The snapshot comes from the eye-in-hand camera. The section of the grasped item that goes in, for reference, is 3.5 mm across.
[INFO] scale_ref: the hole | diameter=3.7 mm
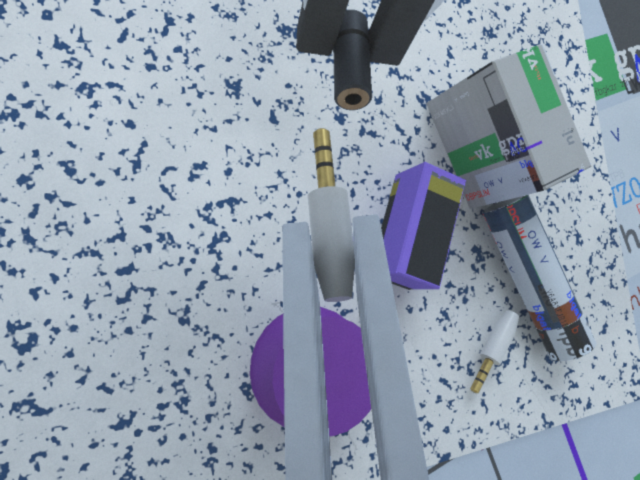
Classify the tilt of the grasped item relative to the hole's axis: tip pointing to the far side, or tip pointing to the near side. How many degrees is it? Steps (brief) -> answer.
Tip at [321, 131]
30 mm back along its center line: [335, 274]
If it were straight, that would be at [321, 267]
The difference has a component of 8.7 px to the far side
At about 2.02 px/mm, that's 8.7 / 2.02 = 4.3 mm
Its back end leans asin(4.3 / 30) = 8° that way, so its tip points to the near side
=> near side, 8°

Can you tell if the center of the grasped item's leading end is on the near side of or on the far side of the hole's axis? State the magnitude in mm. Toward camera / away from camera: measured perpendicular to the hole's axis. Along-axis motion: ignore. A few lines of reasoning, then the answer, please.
Tip at [321, 131], hole at [353, 99]
Gap along the axis ≈ 10.1 mm
Pushed straight in, it lands at [321, 92]
Its miss has a component of 8.0 px to the near side
Scale that way ≈ 3.17 px/mm
Offset = 8.0 / 3.17 = 2.5 mm
=> near side, 2.5 mm

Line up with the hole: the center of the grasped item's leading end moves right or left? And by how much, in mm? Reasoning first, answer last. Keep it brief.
Tip at [321, 131], hole at [353, 99]
Gap along the axis ≈ 10.1 mm
Pushed straight in, it lands at [321, 92]
Its miss has a component of 32.1 px left
Scale that way ≈ 4.66 px/mm
Offset = 32.1 / 4.66 = 6.9 mm
=> right, 6.9 mm

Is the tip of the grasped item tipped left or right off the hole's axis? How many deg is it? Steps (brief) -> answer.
Tip at [321, 131]
30 mm back along its center line: [335, 274]
If it were straight, that would be at [321, 267]
The difference has a component of 13.2 px right
At about 5.49 px/mm, that's 13.2 / 5.49 = 2.4 mm
Its back end leans asin(2.4 / 30) = 5° that way, so its tip points left
=> left, 5°

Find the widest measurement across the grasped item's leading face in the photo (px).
12 px

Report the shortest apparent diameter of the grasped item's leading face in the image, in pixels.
6 px

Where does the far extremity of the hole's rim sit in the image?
[353, 104]

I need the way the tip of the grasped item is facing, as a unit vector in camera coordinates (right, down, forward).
[-0.08, -0.95, 0.30]

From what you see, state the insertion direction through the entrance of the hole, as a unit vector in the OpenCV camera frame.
[0.00, -0.90, 0.43]

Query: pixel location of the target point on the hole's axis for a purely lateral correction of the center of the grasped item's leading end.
[354, 137]
